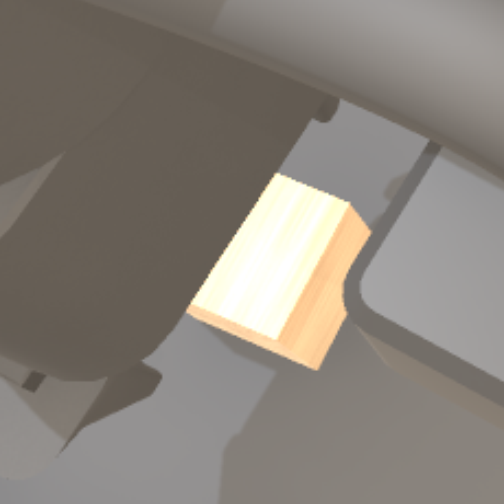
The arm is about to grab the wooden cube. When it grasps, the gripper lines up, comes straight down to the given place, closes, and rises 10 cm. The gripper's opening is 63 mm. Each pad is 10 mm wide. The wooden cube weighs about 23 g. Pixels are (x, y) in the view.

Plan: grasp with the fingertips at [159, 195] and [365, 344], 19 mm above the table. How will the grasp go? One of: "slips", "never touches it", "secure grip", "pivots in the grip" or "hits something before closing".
secure grip
